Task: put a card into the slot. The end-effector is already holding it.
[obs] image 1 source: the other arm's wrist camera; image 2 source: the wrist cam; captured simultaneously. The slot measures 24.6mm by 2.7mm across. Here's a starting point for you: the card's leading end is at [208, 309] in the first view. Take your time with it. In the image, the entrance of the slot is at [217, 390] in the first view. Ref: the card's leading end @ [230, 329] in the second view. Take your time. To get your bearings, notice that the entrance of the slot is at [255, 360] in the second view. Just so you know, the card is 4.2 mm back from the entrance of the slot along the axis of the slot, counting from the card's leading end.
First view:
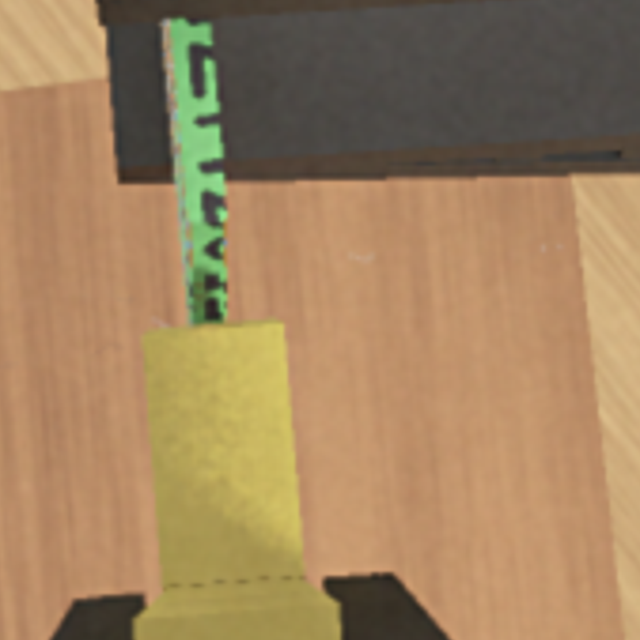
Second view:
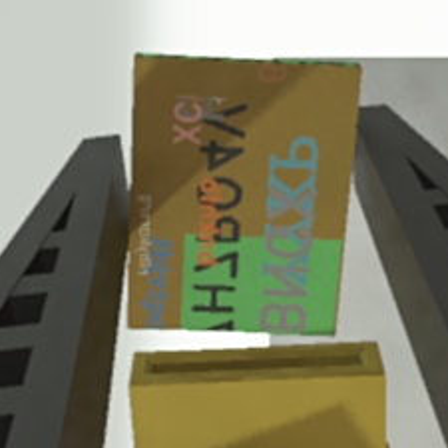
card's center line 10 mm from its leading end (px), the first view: [194, 151]

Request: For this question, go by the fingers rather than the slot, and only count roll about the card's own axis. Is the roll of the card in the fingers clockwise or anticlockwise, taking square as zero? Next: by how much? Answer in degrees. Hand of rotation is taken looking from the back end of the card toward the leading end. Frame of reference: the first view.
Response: 0 degrees

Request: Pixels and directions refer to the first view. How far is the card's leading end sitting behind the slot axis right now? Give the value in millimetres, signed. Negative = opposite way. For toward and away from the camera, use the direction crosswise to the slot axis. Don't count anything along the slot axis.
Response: -2.7

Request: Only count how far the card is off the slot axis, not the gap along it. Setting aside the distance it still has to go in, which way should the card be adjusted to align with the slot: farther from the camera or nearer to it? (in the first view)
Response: Farther
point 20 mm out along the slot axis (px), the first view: [190, 66]
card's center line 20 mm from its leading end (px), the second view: [241, 166]
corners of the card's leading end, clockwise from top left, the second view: [127, 321], [333, 328], [335, 337], [126, 330]
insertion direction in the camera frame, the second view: [0.05, 0.93, 0.35]
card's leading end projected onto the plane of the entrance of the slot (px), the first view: [214, 379]
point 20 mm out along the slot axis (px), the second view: [247, 201]
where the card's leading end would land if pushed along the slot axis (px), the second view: [232, 361]

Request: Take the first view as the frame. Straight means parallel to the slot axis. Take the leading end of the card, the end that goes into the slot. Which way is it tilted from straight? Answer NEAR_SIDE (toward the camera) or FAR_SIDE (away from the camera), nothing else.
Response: NEAR_SIDE

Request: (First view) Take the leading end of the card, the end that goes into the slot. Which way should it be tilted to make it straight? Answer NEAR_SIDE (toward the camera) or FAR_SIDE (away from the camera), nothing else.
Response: FAR_SIDE
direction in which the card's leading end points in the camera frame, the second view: [-0.05, 0.94, 0.35]
